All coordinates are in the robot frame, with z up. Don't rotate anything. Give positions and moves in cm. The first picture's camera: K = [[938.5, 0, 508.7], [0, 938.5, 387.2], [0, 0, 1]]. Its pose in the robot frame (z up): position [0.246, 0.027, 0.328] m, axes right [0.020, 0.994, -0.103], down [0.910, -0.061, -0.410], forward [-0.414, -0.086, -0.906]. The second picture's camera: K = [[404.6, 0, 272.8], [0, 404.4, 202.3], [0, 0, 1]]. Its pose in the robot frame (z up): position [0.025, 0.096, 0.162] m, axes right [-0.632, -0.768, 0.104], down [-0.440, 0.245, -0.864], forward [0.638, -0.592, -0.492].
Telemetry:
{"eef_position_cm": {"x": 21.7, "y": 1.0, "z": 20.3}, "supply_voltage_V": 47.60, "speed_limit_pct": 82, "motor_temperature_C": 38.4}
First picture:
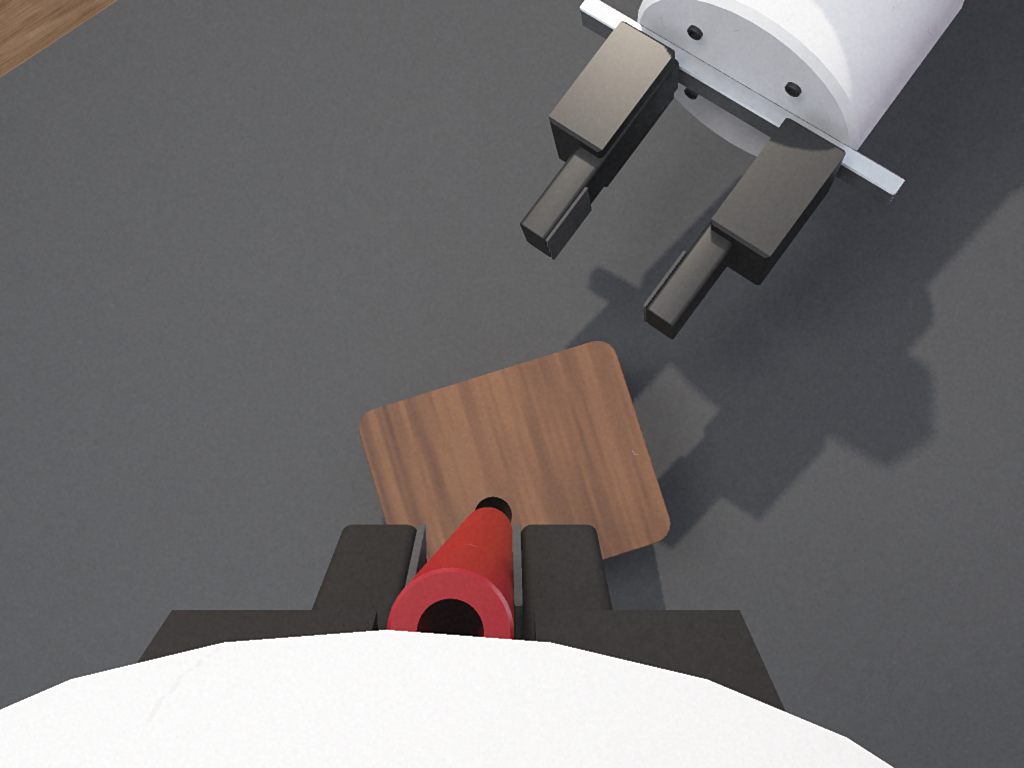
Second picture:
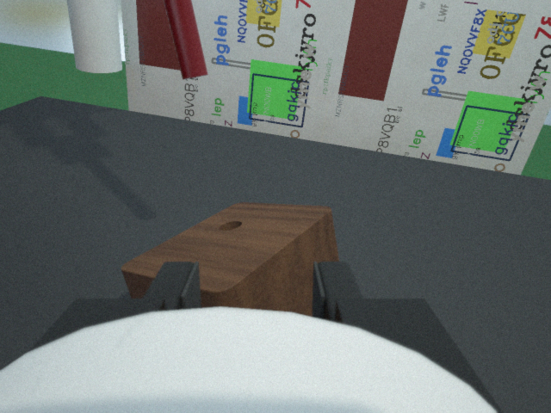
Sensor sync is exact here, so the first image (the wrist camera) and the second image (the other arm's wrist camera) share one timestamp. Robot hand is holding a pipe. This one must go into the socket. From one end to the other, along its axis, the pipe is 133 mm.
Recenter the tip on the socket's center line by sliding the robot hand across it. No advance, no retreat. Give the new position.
{"x": 21.7, "y": 1.0, "z": 20.3}
